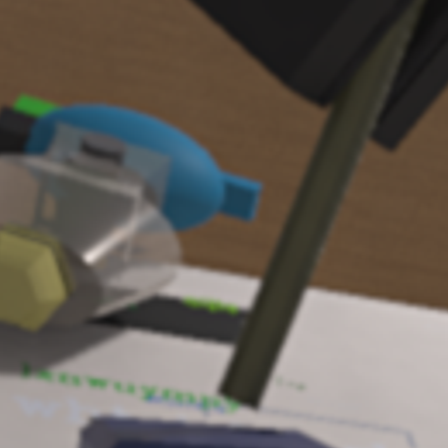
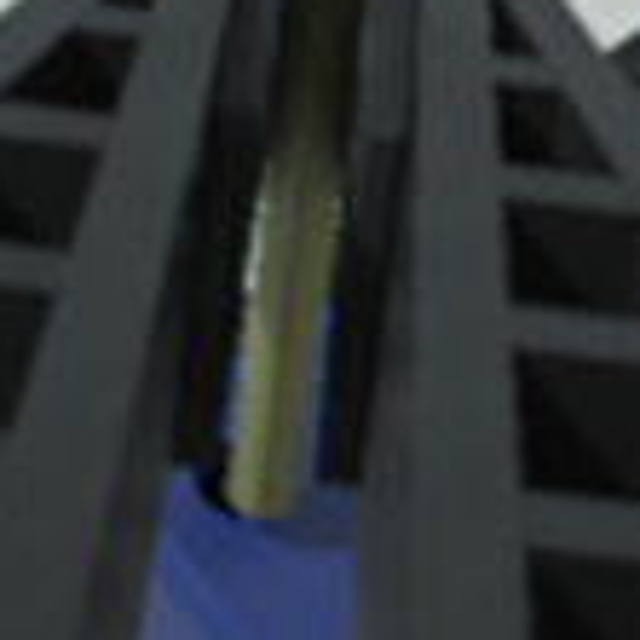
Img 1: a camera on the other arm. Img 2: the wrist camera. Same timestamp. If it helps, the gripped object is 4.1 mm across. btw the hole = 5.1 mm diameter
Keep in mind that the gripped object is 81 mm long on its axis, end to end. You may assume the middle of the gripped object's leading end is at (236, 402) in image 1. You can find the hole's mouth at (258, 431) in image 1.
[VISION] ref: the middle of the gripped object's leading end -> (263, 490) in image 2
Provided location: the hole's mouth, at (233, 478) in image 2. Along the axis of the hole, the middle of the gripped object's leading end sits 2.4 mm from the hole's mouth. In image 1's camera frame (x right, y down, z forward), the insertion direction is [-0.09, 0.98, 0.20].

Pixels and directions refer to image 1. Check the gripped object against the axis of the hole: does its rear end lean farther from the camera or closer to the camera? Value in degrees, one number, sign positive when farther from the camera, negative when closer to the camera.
1

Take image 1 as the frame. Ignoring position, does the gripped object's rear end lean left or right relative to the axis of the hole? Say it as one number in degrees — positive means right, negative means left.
18

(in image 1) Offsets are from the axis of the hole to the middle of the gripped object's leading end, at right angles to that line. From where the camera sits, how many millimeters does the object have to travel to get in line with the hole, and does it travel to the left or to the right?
2.1 mm, to the right

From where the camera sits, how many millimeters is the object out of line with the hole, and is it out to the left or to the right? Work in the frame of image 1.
2.1 mm, to the left
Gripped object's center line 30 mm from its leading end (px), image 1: (366, 79)
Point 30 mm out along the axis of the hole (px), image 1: (285, 82)
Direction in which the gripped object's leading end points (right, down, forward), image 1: [-0.38, 0.91, 0.16]
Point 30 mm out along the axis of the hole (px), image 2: (381, 239)
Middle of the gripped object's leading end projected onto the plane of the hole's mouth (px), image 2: (252, 507)
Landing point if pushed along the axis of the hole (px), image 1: (234, 429)

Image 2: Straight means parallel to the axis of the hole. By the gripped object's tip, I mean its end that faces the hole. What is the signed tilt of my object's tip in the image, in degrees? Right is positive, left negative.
11°

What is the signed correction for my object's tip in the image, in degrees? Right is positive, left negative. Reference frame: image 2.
-11°

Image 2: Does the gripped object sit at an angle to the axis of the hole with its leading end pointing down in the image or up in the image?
Down

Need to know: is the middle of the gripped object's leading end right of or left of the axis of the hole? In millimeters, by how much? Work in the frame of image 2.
Right, 1.3 mm

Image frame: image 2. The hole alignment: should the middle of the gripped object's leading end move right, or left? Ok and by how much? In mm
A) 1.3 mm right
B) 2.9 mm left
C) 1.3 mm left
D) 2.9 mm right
C
